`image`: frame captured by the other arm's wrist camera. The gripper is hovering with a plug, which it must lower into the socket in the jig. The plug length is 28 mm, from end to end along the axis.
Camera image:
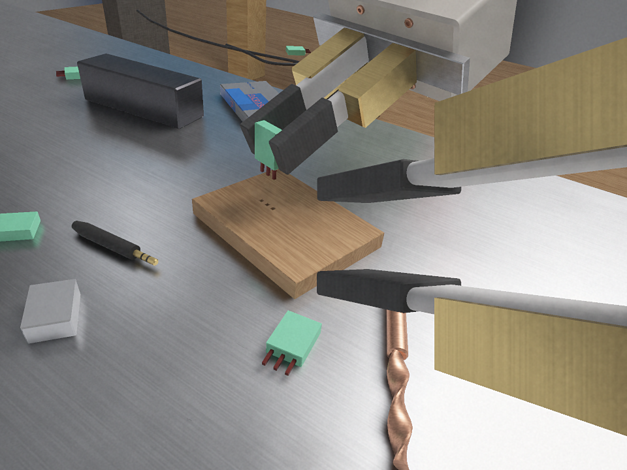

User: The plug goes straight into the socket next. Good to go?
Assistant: Yes. It's lined up and straight, so guide it straight in.
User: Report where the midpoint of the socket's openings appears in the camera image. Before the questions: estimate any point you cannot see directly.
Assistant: (267, 204)
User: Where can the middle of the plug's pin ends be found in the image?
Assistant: (268, 175)
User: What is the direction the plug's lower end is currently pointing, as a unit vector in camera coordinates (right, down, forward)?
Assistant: [-0.08, 0.80, 0.60]
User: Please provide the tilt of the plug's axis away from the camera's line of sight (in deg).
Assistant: 60
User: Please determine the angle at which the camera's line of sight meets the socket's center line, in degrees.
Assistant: 57
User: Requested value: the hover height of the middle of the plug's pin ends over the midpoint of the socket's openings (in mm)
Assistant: 18.9
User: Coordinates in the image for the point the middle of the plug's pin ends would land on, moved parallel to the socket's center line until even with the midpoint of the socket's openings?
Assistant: (267, 204)
